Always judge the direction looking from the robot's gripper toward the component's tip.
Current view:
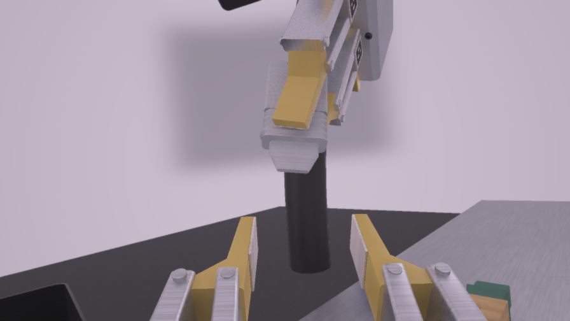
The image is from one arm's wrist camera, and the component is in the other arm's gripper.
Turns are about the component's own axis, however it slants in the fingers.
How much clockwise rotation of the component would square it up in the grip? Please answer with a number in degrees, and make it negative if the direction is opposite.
18
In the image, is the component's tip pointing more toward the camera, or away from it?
Toward
